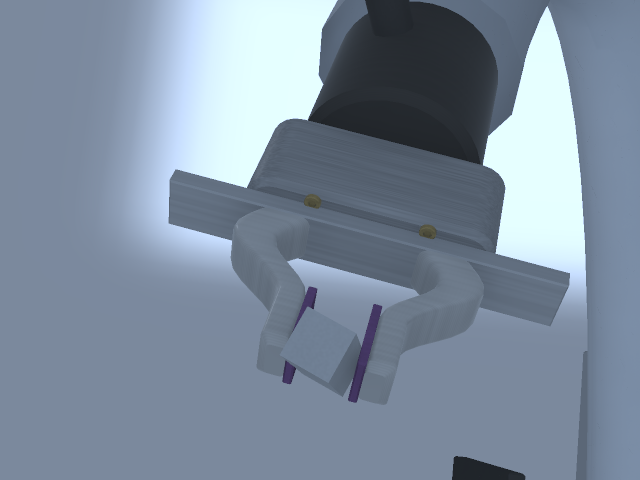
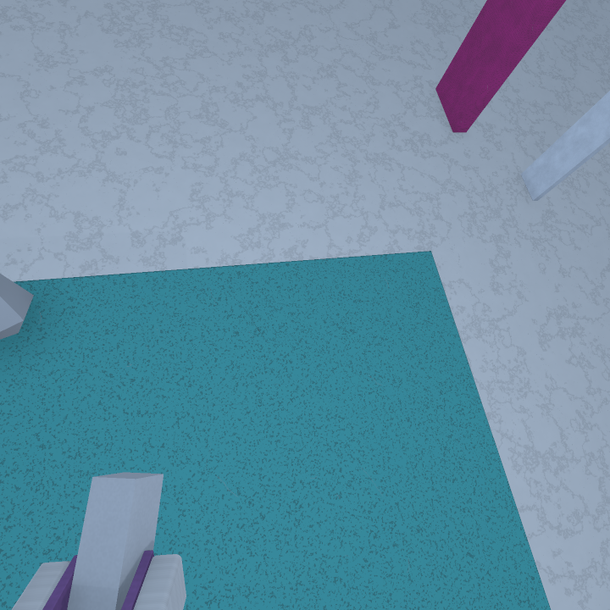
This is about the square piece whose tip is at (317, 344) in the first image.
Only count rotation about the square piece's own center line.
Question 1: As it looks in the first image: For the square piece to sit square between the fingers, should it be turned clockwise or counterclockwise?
Counterclockwise
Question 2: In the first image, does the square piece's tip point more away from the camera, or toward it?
Toward
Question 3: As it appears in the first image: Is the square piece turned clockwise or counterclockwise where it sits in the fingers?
Clockwise
